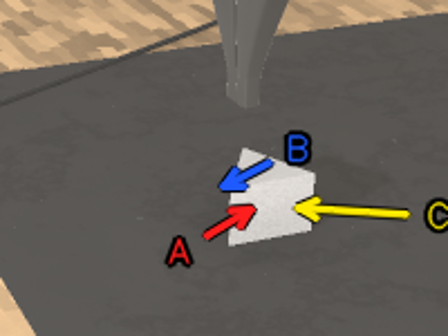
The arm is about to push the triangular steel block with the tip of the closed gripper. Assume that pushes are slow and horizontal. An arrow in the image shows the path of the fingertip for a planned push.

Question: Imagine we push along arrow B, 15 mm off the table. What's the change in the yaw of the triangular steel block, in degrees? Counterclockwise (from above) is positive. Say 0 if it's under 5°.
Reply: 44
